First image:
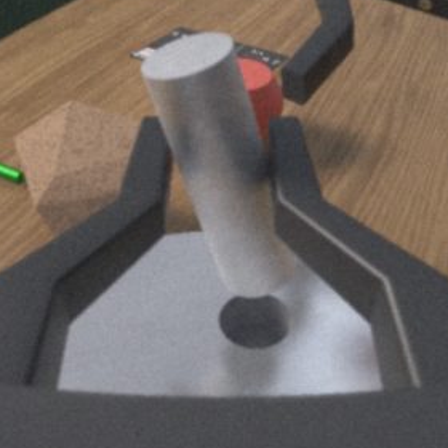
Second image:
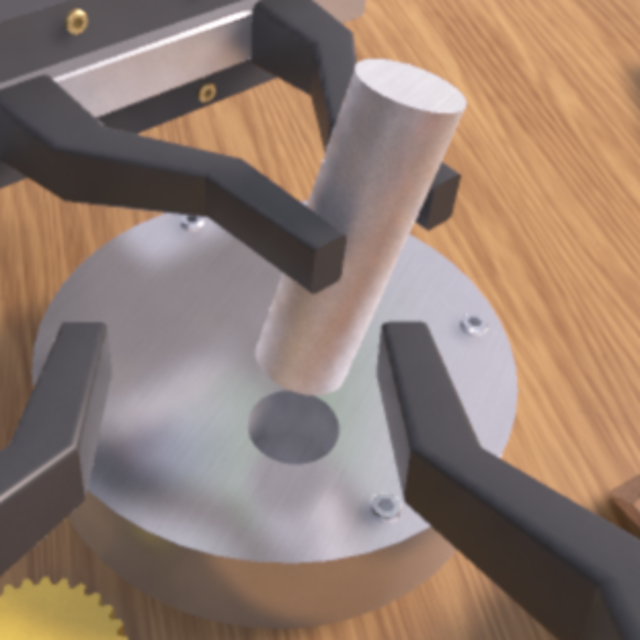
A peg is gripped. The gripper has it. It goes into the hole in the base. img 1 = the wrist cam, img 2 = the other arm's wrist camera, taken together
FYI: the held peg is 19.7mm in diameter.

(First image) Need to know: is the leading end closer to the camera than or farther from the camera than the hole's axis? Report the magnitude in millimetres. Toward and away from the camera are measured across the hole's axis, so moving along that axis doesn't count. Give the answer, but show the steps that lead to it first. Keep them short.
The first image: leading end at (258, 269), hole at (255, 319)
The second image: leading end at (300, 362), hole at (293, 426)
Let g be the gap along the axis, d the offset away from the first image's camera, and s the offset to the right in the first image
s ≈ 0.0 mm
In the first image it looks 13.4 mm out along the axis: 0.62 g + 0.79 d = 13.4
In the second image it looks 13.4 mm out along the axis: 0.61 g - 0.6 d - 0.51 s = 13.4
Solving: g = 21.8 mm, d = -0.2 mm
=> closer, 0.2 mm
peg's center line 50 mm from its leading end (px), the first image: (205, 109)
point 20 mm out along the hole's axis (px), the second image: (299, 368)
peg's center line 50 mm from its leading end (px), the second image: (382, 155)
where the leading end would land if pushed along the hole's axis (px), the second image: (293, 425)
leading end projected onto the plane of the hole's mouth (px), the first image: (255, 319)
